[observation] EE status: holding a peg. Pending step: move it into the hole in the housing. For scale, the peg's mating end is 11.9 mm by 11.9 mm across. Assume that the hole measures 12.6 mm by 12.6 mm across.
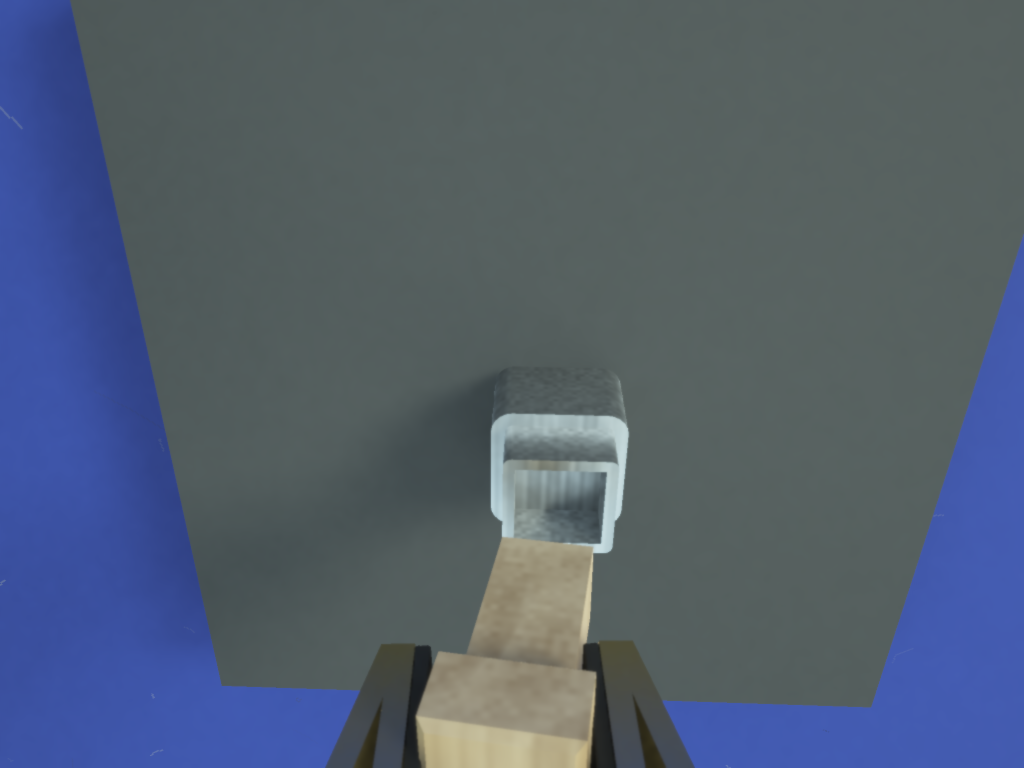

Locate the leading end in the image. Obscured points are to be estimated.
(546, 577)
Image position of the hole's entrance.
(559, 507)
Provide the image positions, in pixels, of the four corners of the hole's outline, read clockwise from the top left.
(514, 469), (607, 472), (601, 544), (513, 541)
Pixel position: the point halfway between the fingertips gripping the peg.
(507, 671)
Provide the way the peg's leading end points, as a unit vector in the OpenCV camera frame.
[0.18, -0.45, 0.87]
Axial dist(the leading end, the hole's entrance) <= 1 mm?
no
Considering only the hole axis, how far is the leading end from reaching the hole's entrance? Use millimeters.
10.1 mm
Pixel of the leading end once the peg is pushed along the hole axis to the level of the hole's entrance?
(546, 528)
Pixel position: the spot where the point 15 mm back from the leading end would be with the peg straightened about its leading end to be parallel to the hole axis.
(547, 665)
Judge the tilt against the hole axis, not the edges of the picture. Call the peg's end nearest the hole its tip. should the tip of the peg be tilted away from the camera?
no
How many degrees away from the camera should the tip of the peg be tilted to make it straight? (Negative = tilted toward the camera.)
-3°
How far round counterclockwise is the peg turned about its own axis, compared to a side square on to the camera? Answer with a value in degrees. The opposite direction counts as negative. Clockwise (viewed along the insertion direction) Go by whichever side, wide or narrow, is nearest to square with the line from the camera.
9
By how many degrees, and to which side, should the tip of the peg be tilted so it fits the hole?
9° to the left
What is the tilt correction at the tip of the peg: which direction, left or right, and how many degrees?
Left, 9°
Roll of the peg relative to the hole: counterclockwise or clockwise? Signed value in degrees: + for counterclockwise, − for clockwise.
1
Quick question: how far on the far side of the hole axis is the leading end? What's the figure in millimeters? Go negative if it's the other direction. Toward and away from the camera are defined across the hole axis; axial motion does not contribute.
3.7
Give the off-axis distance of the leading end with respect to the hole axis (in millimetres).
4.2 mm
